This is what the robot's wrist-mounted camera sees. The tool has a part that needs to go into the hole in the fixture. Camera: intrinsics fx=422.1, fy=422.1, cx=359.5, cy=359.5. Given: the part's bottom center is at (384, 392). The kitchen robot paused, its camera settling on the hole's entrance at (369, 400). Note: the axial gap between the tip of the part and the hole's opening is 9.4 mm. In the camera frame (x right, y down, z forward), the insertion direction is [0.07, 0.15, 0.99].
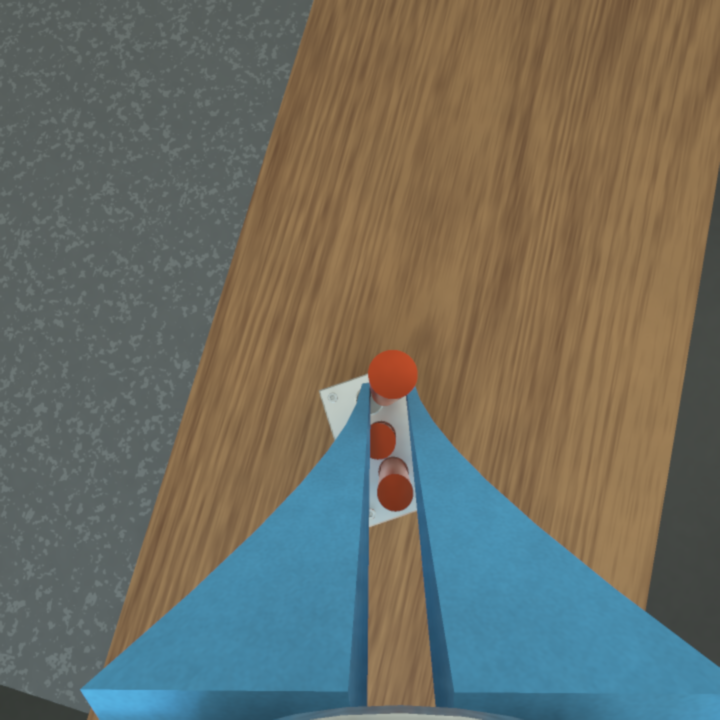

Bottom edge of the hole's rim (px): (369, 413)
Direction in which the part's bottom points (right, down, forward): [0.04, 0.13, 0.99]
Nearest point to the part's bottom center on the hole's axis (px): (368, 399)
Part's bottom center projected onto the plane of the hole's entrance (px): (384, 394)

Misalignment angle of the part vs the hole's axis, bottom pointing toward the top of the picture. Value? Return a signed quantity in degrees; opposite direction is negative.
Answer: 1

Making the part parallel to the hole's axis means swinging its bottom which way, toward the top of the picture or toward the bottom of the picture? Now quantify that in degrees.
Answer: 1 deg down
